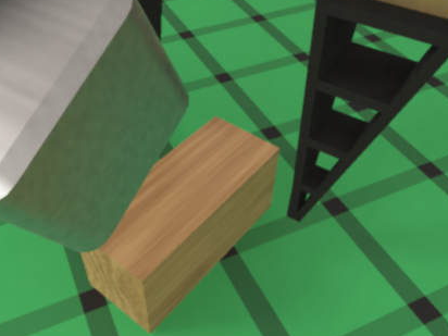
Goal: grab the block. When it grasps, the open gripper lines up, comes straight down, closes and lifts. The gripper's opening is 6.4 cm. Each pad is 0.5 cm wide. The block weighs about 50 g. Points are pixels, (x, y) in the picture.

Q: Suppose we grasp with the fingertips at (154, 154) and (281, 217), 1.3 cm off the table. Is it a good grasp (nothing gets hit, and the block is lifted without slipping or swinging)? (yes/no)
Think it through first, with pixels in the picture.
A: Way in: clear.
The fingers overlap it by 2.2 cm from their tips.
Width at the pads: 3.1 cm
Once gripped, the pads press on it head-on.
Weight: about 50 g
Center of mass: (185, 215), 2.4 cm horizontally from the middle of where it's gripped
The pads can hold that.
Answer: yes
